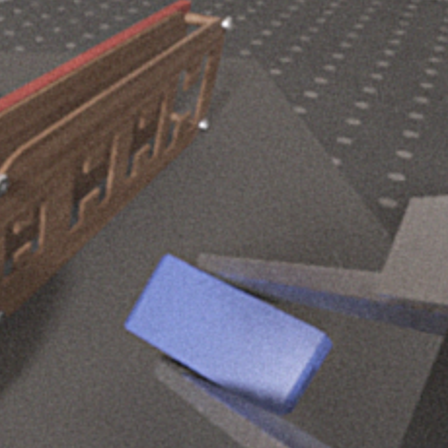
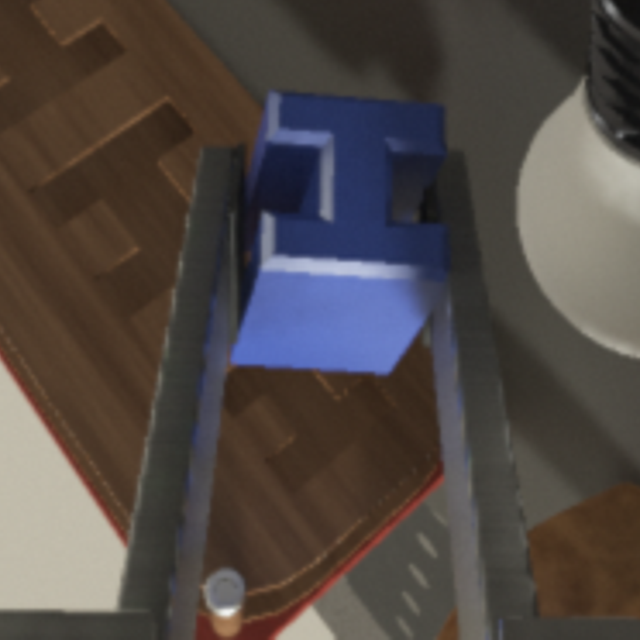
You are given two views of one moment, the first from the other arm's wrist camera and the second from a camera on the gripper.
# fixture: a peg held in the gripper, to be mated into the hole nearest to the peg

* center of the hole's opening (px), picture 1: [25, 239]
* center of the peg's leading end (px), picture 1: [155, 294]
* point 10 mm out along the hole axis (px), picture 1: [51, 250]
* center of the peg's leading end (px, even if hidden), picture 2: [310, 290]
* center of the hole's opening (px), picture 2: [301, 395]
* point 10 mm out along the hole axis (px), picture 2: [303, 374]
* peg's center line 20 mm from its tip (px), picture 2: [331, 243]
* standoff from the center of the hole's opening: 44.4 mm
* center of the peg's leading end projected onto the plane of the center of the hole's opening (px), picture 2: [301, 395]
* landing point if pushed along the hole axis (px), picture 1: [24, 239]

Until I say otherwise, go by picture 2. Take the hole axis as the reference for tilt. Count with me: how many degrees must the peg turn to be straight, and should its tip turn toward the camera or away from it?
5 degrees, toward the camera.

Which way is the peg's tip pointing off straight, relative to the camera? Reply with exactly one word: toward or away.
away

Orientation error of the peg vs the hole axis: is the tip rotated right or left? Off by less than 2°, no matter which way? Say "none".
left

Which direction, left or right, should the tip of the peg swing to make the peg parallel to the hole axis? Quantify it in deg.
6° right

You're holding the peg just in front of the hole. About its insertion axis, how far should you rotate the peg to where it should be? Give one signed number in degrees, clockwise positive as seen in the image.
-41°

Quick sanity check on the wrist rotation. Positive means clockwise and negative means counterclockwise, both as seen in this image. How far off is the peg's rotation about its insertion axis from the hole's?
41°
